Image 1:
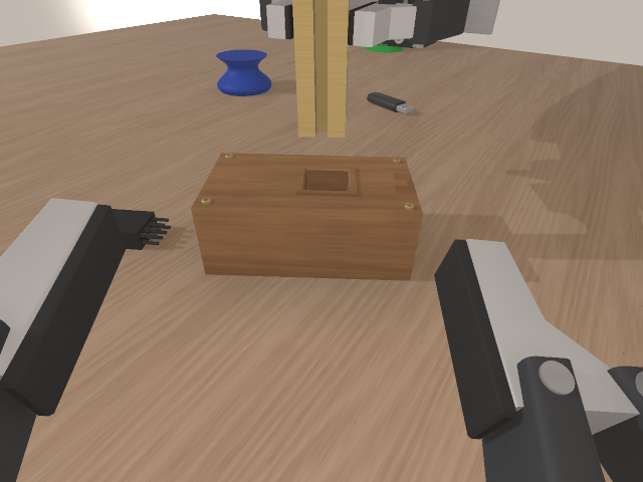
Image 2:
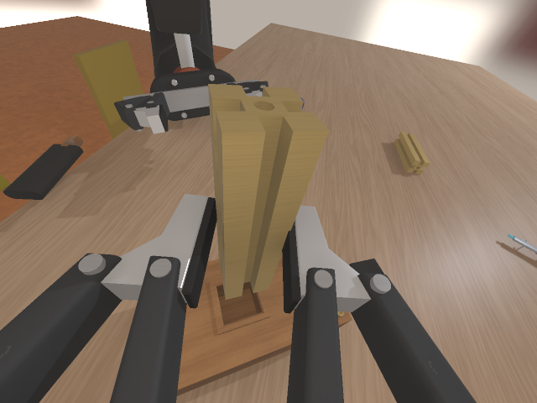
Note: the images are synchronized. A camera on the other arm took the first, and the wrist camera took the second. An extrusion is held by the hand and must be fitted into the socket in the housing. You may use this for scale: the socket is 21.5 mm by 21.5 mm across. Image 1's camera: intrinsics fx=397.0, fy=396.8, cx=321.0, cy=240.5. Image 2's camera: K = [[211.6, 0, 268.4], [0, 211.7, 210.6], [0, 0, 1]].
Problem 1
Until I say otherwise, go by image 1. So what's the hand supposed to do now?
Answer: Turn the extrusion 3° counterclockwise, as seen from its tail end. Shift the extrusion 2.1 mm right and 2.3 mm away from the camera. Then slide it straight in.
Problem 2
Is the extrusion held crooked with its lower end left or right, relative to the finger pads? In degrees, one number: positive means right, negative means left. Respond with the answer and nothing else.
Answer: +1
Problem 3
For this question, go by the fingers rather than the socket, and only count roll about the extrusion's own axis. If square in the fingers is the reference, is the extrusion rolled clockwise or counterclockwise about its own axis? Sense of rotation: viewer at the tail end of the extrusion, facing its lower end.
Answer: counterclockwise
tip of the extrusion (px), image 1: (323, 128)
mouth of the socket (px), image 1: (327, 178)
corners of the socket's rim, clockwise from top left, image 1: (306, 168), (348, 169), (349, 190), (303, 188)
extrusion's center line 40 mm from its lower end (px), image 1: (322, 29)
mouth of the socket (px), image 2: (238, 298)
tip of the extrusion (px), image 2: (242, 274)
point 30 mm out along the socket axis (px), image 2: (239, 276)
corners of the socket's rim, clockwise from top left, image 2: (216, 285), (251, 276), (262, 311), (223, 324)
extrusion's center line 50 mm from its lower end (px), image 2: (251, 205)
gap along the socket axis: 26.5 mm
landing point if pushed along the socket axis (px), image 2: (241, 293)
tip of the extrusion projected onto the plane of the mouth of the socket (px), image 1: (322, 180)
